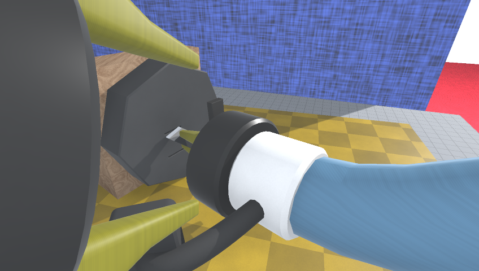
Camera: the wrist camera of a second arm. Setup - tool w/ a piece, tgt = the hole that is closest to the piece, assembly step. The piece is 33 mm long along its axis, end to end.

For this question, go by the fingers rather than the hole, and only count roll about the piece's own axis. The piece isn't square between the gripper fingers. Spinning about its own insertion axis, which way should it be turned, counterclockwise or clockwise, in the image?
clockwise
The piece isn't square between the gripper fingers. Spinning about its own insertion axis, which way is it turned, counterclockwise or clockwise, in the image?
counterclockwise
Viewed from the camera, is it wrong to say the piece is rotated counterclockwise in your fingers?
No
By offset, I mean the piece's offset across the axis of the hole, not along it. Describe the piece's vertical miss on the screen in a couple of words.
Too far down
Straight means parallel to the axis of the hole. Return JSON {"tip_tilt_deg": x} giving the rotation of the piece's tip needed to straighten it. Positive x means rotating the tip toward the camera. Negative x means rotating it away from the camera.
{"tip_tilt_deg": -16.0}
